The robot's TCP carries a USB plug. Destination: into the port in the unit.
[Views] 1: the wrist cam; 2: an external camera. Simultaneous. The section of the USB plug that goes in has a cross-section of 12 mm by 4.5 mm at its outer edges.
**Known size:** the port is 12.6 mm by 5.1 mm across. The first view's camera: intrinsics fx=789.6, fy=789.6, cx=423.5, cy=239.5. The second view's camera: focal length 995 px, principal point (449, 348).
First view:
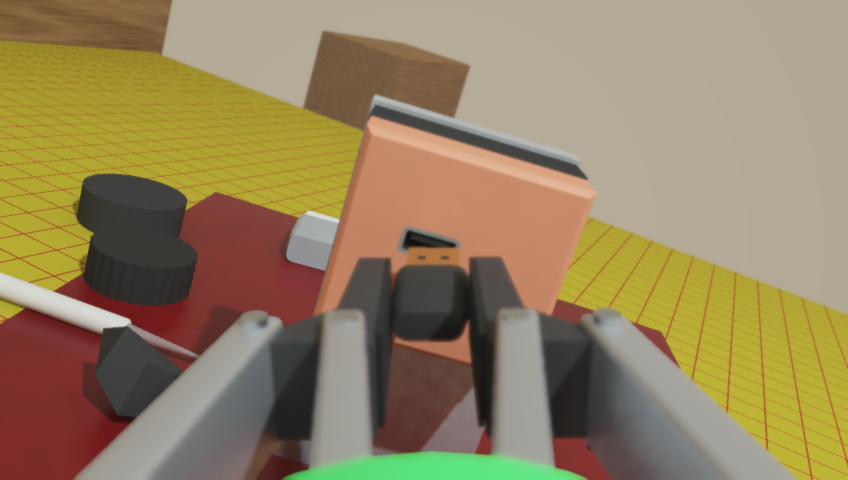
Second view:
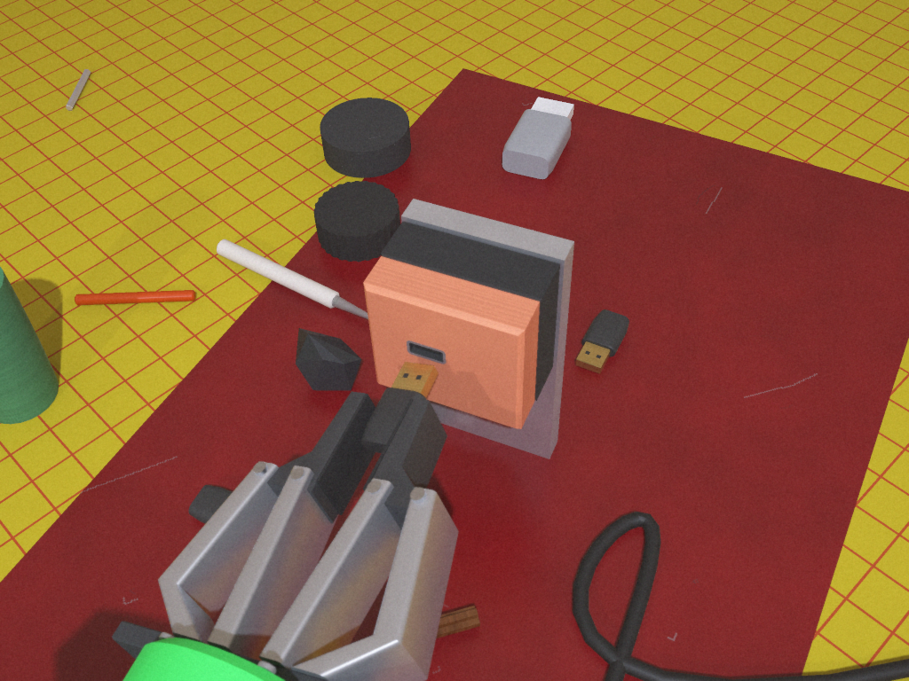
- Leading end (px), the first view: (434, 256)
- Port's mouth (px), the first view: (429, 246)
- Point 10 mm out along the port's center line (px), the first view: (428, 259)
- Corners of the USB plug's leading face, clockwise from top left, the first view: (408, 247), (459, 247), (459, 264), (409, 264)
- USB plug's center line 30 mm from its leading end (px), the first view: (428, 319)
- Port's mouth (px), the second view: (426, 352)
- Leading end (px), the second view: (421, 367)
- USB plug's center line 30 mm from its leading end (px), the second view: (384, 440)
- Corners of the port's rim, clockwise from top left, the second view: (409, 342), (442, 352), (443, 362), (410, 351)
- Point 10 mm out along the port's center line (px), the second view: (413, 373)
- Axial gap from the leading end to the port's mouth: 6.6 mm
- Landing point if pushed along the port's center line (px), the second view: (429, 353)
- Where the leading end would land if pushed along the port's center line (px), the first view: (434, 247)
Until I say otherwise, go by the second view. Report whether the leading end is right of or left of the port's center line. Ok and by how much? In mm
Right, 1.2 mm
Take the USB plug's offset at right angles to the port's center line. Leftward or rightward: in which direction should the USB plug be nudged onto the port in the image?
Leftward
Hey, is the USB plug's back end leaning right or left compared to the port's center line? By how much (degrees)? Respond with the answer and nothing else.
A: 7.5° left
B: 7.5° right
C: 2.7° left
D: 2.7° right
D
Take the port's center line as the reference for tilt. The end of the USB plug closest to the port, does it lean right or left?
It leans left.
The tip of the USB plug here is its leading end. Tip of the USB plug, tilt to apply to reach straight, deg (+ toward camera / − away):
-6.7°
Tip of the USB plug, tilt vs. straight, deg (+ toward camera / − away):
6.7°
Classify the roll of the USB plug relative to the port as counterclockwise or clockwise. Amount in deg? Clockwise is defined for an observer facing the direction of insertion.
Counterclockwise, 17.2°
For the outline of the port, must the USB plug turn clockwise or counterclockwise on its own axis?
Clockwise
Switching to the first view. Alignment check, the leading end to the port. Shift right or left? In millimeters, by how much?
Left, 1.2 mm
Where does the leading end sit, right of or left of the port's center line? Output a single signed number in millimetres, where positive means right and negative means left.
+1.2
